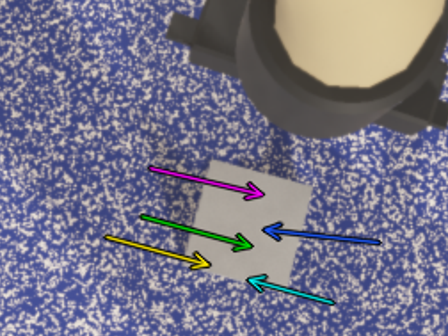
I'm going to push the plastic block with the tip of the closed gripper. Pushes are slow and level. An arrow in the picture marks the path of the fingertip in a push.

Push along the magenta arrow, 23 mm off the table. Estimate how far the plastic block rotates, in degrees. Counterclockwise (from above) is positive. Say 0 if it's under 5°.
-50
